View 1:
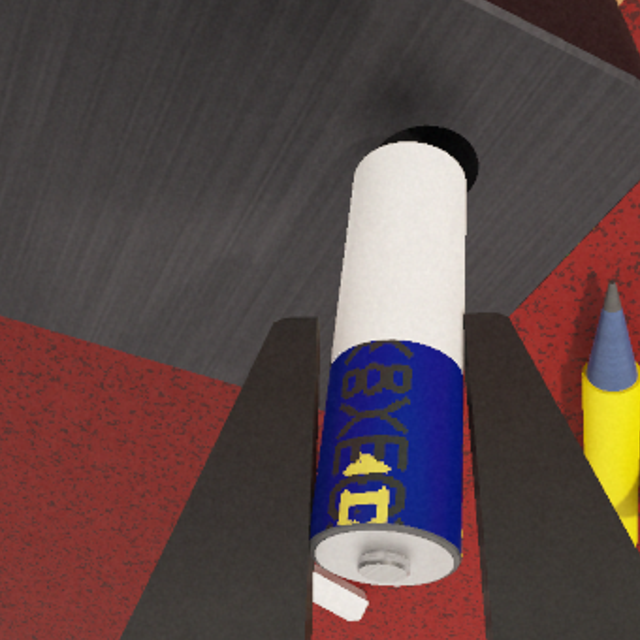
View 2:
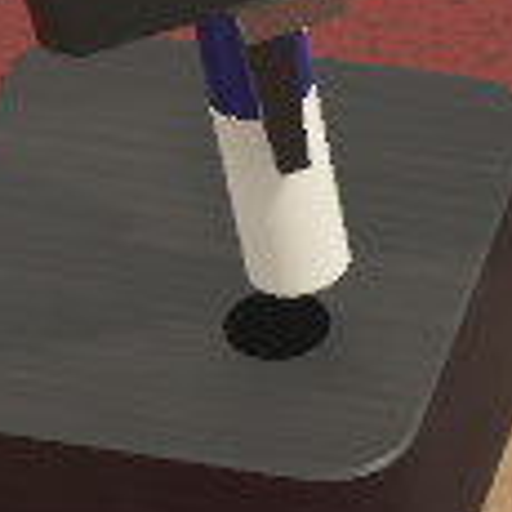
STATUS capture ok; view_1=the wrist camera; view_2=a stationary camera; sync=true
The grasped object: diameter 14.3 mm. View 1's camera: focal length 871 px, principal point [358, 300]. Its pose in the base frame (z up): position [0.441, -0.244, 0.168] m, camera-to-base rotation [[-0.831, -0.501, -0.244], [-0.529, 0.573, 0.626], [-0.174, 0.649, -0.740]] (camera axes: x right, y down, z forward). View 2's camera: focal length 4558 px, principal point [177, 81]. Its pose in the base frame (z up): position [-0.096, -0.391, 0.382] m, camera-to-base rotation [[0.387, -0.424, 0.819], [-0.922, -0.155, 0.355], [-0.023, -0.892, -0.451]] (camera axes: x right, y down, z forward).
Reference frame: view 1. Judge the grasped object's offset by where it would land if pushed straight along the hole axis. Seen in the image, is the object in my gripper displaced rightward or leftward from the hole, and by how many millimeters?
Leftward, 2.0 mm

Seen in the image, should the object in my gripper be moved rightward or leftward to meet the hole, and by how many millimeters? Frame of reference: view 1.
Rightward, 2.0 mm

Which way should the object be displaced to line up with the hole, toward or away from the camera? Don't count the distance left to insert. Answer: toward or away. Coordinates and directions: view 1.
away

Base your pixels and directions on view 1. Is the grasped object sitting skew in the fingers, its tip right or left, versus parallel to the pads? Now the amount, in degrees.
5° right

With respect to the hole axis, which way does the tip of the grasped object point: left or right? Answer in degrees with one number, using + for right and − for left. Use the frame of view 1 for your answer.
+6

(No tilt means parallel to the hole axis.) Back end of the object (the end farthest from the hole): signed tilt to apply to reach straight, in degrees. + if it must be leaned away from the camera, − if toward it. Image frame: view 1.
-4°

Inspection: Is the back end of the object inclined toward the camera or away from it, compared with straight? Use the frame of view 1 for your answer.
The back end is inclined 4° away from the camera.
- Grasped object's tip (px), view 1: [409, 182]
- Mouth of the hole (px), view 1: [423, 170]
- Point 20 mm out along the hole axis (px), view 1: [434, 274]
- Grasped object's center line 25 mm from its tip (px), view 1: [398, 340]
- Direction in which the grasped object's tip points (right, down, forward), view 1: [0.08, -0.78, 0.62]
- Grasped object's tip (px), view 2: [298, 266]
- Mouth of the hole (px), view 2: [277, 324]
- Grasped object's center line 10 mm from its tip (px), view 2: [286, 208]
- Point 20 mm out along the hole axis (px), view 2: [266, 214]
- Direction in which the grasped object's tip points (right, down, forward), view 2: [0.18, 0.82, 0.54]
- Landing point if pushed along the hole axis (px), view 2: [302, 307]
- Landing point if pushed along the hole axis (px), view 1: [406, 146]

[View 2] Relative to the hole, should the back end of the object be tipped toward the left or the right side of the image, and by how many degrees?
Toward the right side, 5 degrees

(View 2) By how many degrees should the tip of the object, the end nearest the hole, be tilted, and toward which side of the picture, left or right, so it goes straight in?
5° to the left
